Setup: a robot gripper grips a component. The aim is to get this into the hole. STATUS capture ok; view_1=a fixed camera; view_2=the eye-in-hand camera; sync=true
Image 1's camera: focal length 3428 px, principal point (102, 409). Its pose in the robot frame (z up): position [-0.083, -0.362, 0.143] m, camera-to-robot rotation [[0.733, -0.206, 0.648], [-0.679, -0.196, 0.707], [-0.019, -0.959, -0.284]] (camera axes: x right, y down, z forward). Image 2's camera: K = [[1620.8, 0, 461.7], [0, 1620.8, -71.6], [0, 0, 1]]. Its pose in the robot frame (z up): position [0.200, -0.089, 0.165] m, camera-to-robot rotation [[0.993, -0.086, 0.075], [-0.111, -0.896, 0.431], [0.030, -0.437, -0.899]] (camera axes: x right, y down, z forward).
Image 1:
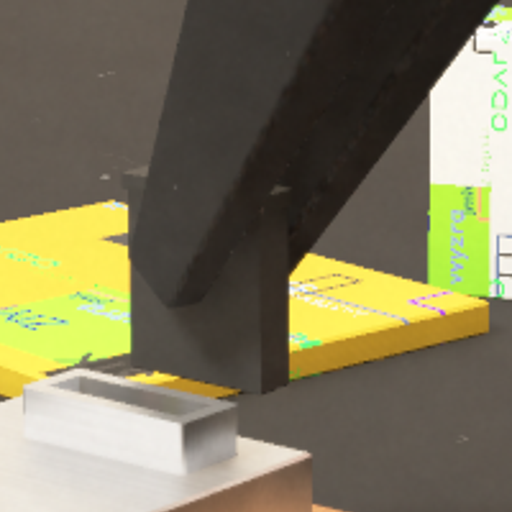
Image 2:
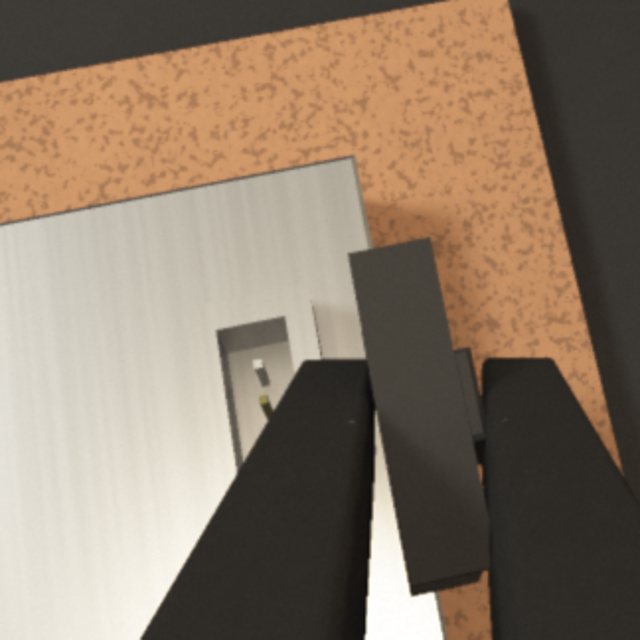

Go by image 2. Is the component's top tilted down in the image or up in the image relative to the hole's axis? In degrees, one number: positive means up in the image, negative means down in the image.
0

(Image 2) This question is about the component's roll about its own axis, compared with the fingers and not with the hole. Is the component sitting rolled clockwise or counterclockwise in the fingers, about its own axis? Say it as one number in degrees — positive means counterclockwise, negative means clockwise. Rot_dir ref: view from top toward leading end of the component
11

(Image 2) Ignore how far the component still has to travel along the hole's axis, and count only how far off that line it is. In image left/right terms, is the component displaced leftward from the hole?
No

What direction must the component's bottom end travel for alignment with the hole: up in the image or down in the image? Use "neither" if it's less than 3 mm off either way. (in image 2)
neither
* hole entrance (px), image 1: (128, 395)
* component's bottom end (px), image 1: (209, 377)
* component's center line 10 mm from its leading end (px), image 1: (208, 299)
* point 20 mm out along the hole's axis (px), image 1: (125, 236)
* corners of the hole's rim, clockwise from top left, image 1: (47, 385), (79, 375), (211, 405), (179, 416)
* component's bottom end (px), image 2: (418, 456)
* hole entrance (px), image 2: (270, 451)
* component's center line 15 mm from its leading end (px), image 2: (419, 426)
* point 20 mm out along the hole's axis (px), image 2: (248, 409)
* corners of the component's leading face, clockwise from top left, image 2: (362, 336), (425, 323), (477, 582), (410, 598)
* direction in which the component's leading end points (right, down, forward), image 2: [-0.03, 0.44, 0.90]
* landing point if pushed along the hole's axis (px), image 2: (418, 456)
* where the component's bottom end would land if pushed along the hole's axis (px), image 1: (209, 378)

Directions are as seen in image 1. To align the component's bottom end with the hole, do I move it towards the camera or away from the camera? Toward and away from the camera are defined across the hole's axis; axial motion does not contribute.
towards

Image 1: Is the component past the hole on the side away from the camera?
Yes

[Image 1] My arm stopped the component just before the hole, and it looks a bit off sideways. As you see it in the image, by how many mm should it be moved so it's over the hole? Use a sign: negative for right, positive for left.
+9.9 mm
